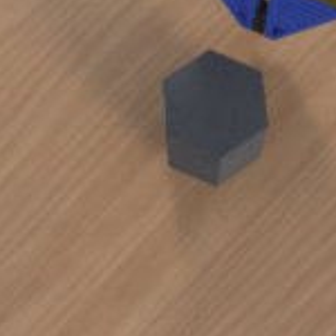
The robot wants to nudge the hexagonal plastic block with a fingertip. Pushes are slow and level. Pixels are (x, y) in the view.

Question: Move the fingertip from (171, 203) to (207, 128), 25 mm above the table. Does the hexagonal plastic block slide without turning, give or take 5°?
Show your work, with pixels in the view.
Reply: In the view, it goes mostly up.
The center of mass is at (213, 120). Projected to the push's height, it's at (213, 114).
The push's line passes through the center of mass.
Pushing up, through the center of mass, slides it with almost no turn.
Answer: Yes
